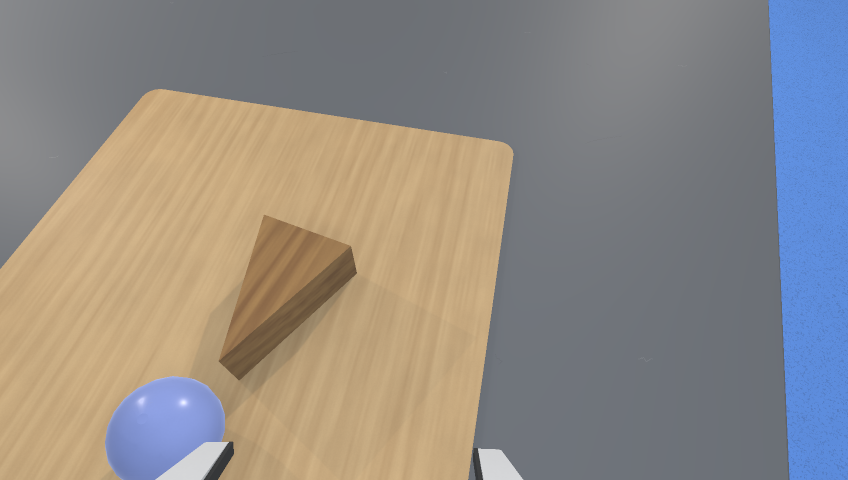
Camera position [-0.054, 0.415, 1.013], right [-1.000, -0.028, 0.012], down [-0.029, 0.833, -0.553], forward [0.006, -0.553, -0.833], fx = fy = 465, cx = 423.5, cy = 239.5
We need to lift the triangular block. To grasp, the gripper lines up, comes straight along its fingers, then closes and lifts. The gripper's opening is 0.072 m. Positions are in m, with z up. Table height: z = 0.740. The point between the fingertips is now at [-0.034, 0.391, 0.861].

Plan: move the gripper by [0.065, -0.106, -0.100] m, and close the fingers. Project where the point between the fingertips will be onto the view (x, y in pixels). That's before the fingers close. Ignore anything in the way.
[284, 286]

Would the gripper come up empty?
No
